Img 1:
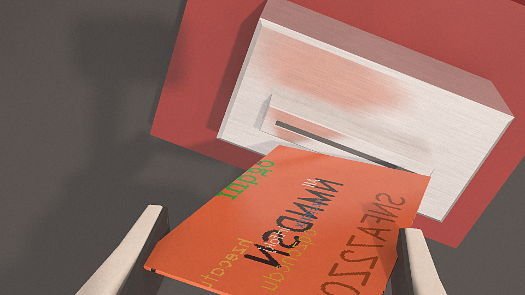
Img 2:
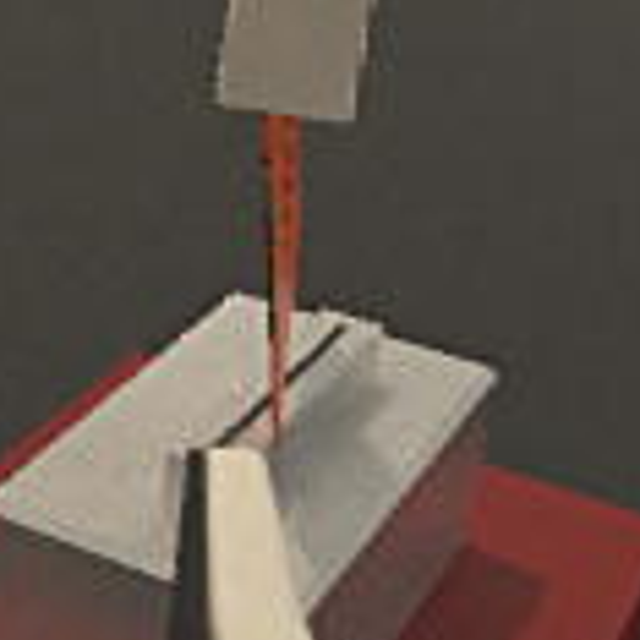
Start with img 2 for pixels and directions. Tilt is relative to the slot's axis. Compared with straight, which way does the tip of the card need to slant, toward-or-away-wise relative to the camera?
Toward the camera
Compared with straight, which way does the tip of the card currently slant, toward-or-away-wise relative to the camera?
Away from the camera
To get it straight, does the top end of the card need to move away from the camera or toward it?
Away
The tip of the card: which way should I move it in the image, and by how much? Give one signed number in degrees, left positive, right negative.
7°
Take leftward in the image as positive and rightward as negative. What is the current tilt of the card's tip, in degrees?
-7°
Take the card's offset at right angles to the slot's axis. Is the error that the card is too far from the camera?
Yes
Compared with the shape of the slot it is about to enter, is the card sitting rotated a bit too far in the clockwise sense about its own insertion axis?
No
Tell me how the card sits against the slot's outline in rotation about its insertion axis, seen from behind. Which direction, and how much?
Counterclockwise, 19 degrees
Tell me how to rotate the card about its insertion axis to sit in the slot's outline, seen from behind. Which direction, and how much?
Clockwise, 19 degrees
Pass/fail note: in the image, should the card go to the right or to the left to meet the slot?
To the right
